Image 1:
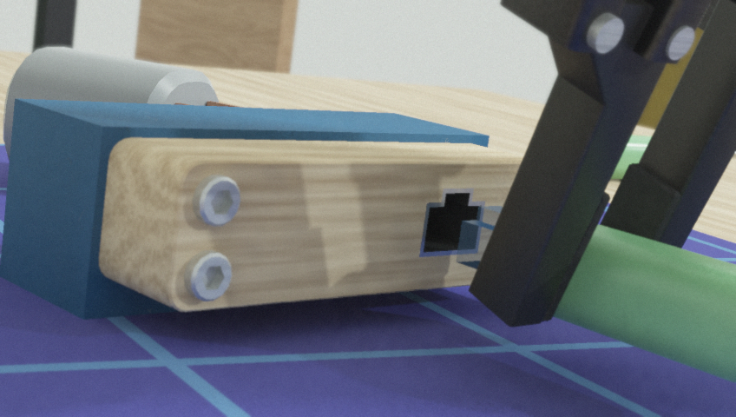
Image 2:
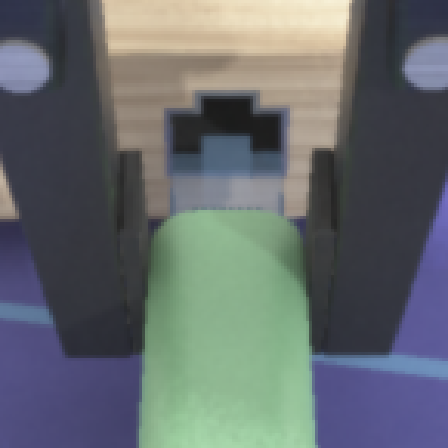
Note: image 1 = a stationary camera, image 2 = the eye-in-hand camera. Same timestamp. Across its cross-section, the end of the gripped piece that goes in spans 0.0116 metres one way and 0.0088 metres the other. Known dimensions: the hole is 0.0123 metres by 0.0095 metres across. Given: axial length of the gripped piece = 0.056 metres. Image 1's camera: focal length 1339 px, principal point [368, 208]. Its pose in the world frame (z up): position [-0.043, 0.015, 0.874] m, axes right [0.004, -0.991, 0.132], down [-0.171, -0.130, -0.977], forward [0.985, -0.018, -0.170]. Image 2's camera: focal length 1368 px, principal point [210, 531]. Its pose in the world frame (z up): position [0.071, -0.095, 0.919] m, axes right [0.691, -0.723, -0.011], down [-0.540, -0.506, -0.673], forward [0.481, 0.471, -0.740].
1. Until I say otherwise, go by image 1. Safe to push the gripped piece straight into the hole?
Yes. It's lined up and straight, so push it straight in.
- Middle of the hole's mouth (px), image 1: [452, 228]
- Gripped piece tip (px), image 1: [482, 239]
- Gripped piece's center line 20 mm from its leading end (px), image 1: [582, 272]
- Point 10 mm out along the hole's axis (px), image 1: [498, 242]
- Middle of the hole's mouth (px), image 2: [226, 143]
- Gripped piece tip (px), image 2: [226, 179]
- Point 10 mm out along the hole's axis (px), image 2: [226, 194]
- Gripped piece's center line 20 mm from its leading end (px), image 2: [227, 296]
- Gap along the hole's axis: 6.7 mm
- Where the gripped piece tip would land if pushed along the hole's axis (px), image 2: [226, 145]
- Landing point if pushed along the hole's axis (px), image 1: [452, 230]
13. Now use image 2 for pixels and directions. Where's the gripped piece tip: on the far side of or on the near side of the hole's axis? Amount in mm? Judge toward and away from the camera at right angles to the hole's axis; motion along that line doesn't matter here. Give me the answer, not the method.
0.3 mm to the far side
